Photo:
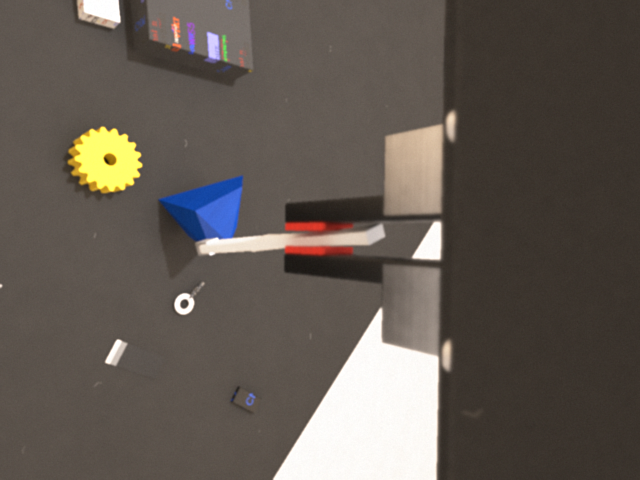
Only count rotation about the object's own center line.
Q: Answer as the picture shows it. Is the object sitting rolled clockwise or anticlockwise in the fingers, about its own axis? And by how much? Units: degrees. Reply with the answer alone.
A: 17° anticlockwise

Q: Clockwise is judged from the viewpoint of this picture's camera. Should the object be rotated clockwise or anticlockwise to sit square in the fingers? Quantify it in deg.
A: 17° clockwise

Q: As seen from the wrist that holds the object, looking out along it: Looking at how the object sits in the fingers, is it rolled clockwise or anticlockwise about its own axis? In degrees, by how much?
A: 17° anticlockwise
